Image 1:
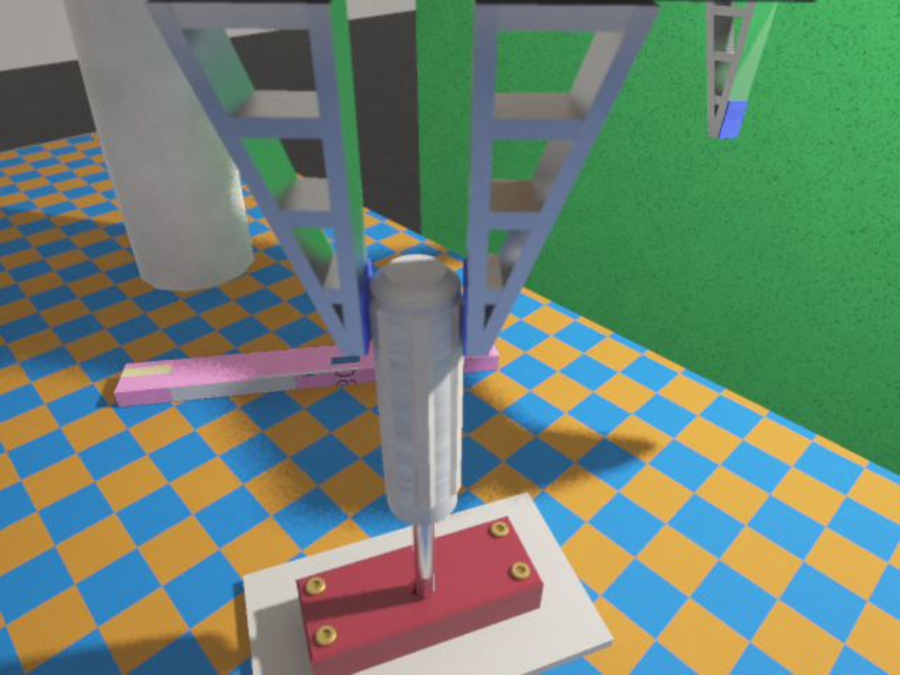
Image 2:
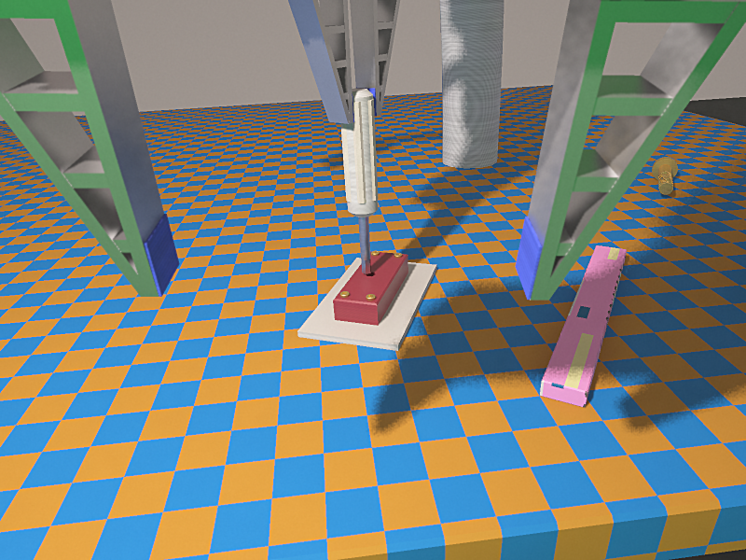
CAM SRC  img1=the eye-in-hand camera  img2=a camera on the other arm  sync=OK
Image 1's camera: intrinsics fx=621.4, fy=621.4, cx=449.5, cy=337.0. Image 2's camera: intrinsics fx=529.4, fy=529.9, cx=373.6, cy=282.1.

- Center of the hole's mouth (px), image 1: (420, 585)
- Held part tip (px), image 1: (425, 588)
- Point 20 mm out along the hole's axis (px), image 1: (418, 545)
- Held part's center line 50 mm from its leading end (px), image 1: (421, 476)
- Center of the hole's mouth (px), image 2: (370, 274)
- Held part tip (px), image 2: (366, 272)
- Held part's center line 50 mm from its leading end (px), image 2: (362, 196)
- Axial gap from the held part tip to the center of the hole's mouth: 0.14 cm
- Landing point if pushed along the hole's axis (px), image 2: (366, 274)
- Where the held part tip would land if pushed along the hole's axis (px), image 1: (425, 591)

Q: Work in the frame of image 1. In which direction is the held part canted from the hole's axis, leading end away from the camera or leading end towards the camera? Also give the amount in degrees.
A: 0 degrees

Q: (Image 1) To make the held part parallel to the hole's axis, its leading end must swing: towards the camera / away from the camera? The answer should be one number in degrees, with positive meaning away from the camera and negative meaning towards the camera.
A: 0

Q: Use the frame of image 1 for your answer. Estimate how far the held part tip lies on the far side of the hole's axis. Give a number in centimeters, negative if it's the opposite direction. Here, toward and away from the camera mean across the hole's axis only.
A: -0.19

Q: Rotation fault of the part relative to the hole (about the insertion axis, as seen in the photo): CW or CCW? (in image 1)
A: CW

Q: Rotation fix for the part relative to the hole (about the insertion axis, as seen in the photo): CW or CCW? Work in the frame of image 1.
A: CCW
